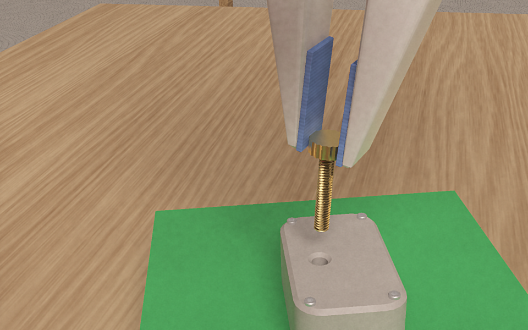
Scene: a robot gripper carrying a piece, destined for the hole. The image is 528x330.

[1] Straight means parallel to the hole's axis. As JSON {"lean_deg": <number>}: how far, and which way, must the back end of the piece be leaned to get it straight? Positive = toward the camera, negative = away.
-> {"lean_deg": -2}

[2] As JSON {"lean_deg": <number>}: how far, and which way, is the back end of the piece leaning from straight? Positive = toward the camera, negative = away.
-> {"lean_deg": 2}

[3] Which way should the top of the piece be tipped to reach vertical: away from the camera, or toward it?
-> away

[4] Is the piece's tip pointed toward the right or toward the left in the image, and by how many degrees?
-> Toward the left, 4°

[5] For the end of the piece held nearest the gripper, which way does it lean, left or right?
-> right

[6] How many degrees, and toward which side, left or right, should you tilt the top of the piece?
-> 4 degrees, left

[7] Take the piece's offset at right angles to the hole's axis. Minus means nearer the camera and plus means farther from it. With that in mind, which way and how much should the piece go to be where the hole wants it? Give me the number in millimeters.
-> -3.7 mm
